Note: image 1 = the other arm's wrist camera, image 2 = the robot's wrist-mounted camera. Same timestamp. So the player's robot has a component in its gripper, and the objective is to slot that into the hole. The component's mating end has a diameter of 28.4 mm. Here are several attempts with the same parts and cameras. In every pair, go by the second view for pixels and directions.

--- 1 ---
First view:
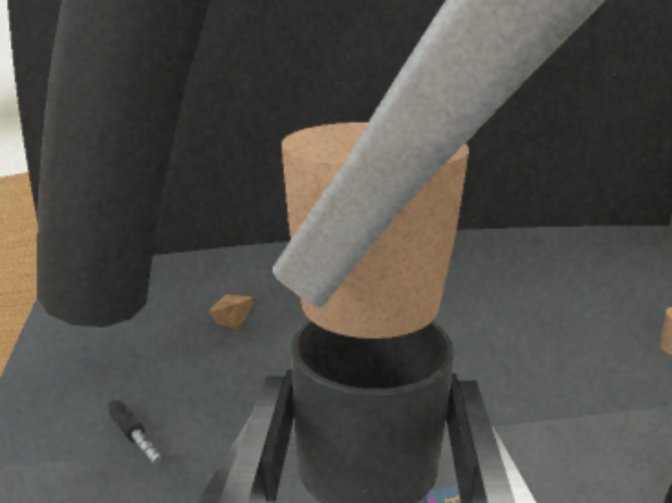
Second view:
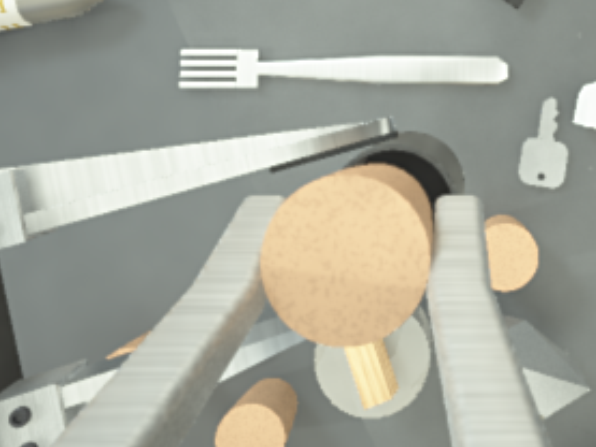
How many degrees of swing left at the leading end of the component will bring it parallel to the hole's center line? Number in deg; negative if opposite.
0
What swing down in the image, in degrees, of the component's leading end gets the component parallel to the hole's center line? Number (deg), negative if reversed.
0
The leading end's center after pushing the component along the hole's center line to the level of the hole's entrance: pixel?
(384, 209)

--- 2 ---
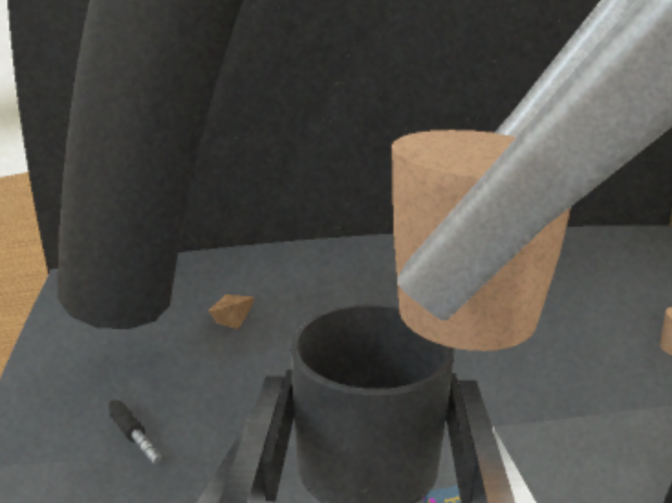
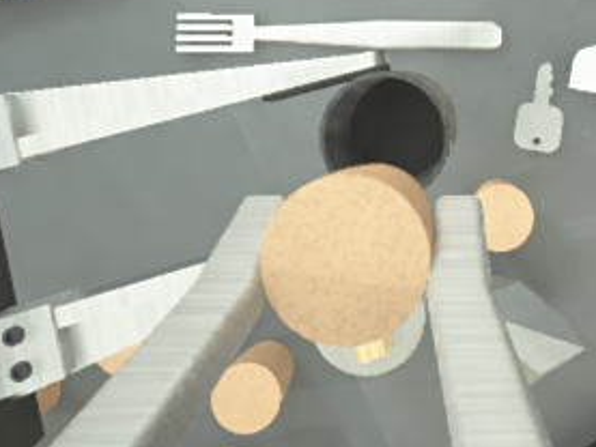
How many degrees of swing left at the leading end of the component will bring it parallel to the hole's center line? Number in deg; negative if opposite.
0
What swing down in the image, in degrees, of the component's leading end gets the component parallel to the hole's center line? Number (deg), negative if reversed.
0
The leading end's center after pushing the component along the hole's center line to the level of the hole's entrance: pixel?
(384, 210)

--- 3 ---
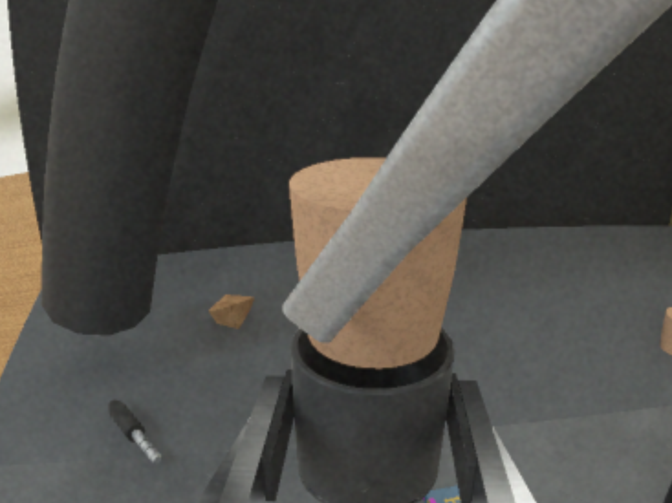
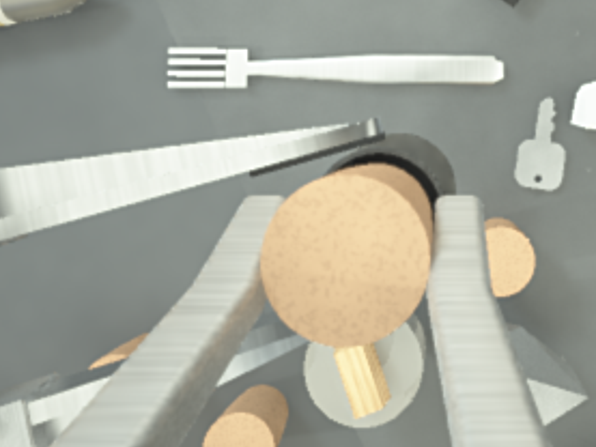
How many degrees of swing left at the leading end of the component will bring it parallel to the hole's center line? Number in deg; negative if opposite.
0
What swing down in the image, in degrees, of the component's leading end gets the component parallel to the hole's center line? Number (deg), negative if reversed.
0
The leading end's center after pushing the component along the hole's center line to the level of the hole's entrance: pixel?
(378, 217)
